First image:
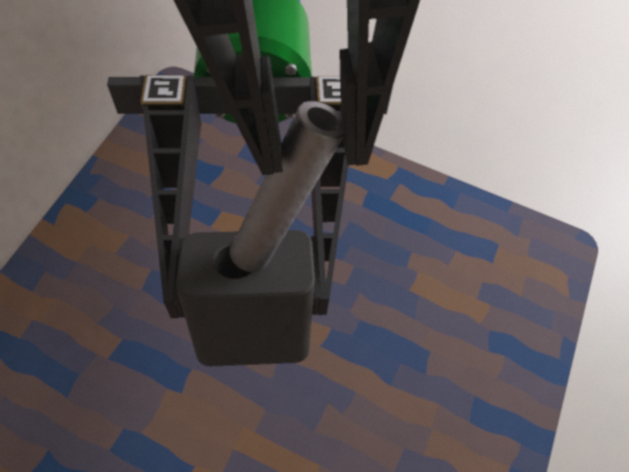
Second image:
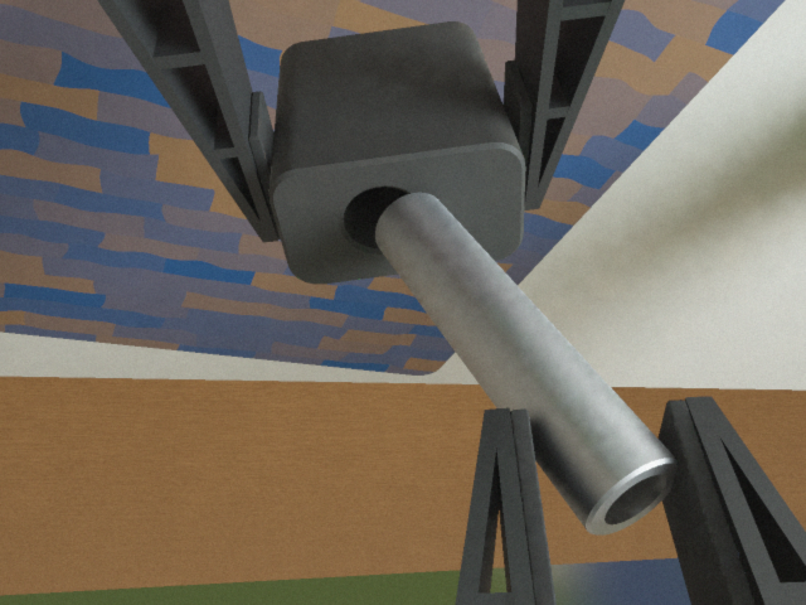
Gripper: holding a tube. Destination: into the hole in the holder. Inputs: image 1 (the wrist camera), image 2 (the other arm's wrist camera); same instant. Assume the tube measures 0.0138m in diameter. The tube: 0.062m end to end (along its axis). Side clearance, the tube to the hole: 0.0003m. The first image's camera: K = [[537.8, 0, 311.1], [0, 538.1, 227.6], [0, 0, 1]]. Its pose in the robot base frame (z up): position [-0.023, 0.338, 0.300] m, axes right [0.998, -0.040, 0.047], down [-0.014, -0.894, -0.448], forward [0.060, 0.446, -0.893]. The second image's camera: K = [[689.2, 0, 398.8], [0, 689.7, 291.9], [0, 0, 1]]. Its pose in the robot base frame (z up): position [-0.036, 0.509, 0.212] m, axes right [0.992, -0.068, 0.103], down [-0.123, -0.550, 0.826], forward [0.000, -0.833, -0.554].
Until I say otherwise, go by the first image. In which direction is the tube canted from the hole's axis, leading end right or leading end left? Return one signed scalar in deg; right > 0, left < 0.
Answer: -20

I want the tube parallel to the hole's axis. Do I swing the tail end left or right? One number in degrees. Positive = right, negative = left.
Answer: -20

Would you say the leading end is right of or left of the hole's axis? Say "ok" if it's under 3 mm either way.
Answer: Right

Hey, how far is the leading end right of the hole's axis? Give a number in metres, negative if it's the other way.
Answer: +0.005

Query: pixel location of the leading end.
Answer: (249, 254)

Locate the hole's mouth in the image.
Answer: (235, 259)

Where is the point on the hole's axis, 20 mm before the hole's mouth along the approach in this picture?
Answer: (231, 222)

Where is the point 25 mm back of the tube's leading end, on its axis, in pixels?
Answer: (274, 208)

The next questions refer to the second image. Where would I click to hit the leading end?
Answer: (410, 225)

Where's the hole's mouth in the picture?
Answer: (382, 221)

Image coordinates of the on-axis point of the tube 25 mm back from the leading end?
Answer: (480, 311)

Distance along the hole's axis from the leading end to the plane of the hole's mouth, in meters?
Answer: 0.003 m

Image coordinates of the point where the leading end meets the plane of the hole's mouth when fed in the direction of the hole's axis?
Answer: (408, 217)

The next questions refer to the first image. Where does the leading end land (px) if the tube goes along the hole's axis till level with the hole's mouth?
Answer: (250, 259)
